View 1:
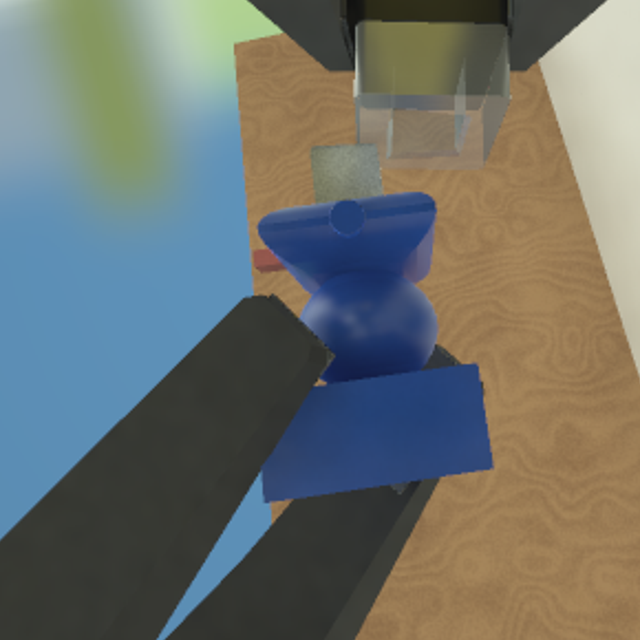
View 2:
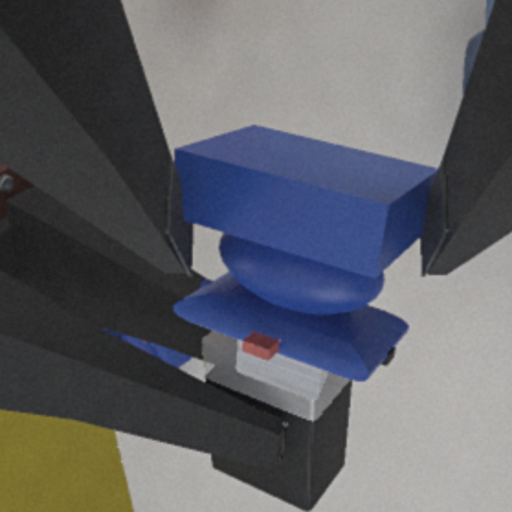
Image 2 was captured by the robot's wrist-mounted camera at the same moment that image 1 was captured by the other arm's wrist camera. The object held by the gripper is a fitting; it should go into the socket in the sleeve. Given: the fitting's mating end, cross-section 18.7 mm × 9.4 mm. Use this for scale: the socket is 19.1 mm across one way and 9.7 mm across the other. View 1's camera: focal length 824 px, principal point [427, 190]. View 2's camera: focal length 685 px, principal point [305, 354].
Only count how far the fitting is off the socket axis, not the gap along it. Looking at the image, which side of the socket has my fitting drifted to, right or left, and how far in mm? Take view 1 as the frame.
Left, 12 mm
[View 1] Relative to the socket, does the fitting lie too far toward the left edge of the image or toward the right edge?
It lies too far toward the left edge.
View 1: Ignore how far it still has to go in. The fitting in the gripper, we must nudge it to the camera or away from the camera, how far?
To the camera, 8 mm.
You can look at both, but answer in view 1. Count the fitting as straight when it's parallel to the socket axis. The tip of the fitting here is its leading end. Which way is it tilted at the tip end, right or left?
left
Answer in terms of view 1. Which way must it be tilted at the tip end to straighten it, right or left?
right
